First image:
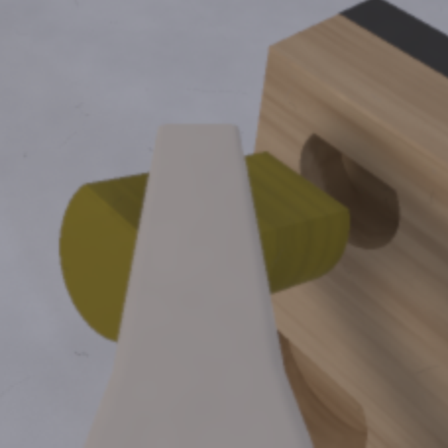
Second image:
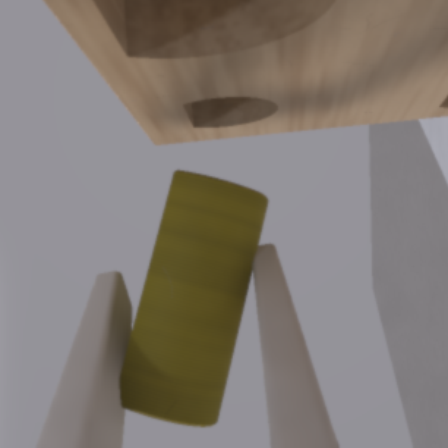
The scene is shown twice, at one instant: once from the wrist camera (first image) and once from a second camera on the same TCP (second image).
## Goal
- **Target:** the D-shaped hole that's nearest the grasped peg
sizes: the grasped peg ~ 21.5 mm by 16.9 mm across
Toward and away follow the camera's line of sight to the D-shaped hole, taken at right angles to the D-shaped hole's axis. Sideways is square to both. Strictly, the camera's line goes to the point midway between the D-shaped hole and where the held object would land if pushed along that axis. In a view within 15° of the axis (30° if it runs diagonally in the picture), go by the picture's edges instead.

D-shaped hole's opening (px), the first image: [347, 189]
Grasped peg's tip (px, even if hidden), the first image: [295, 211]
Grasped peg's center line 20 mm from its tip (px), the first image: [212, 233]
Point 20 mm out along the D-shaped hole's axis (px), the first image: [265, 241]
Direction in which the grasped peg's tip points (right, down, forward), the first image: [0.68, 0.02, 0.73]
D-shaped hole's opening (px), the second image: [221, 113]
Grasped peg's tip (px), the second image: [213, 184]
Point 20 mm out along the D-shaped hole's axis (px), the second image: [230, 218]
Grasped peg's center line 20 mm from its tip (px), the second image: [186, 291]
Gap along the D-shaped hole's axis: 13.5 mm
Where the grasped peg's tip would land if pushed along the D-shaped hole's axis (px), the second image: [207, 114]
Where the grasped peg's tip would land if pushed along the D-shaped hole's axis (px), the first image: [350, 177]

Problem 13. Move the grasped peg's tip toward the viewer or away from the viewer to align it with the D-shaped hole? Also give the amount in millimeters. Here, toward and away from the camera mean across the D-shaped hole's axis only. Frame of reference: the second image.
0.1 mm toward

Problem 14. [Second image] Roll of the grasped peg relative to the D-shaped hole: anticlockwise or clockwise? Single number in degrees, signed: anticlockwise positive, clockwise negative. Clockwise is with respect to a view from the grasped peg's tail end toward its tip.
2

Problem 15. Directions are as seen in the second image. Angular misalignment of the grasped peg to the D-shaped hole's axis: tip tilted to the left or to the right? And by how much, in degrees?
19° right

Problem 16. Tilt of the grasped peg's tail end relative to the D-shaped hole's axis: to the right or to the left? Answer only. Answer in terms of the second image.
Left

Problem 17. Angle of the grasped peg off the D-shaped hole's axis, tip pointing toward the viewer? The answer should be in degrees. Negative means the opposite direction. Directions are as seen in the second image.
2

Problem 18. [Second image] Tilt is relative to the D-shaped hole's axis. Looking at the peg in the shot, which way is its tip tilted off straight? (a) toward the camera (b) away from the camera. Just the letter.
a

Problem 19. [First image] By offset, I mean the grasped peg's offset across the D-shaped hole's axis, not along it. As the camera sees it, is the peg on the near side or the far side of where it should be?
the near side

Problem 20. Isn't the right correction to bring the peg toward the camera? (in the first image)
No
